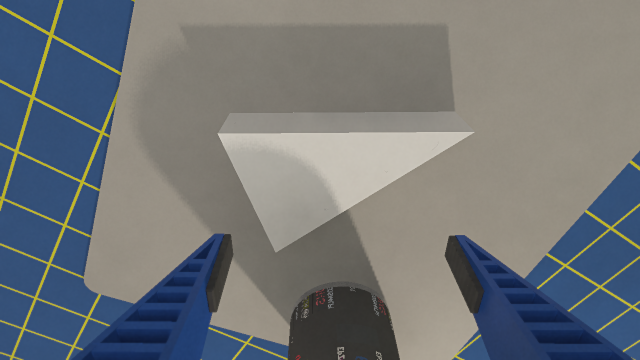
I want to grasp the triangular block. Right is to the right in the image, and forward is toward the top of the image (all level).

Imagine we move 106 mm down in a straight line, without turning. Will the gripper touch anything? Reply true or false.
true
